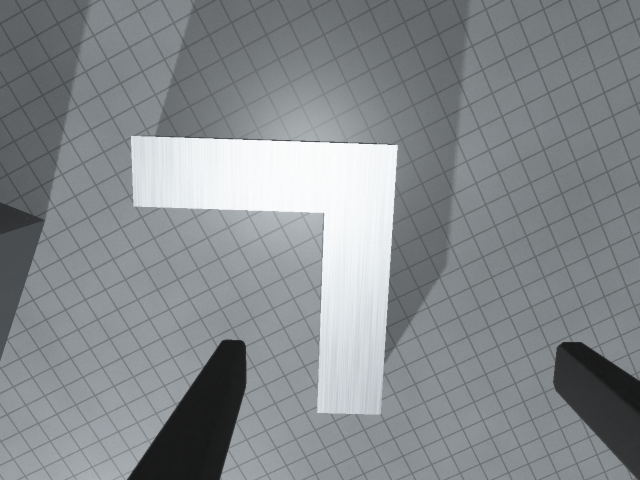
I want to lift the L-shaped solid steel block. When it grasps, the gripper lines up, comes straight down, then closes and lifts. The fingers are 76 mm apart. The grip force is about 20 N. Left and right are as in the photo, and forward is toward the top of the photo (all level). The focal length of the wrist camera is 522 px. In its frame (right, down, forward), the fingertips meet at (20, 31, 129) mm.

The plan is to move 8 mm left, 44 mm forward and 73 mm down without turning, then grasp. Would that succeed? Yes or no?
No

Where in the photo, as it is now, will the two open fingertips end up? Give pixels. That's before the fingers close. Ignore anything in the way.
(248, 163) and (456, 165)

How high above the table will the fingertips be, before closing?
17 mm
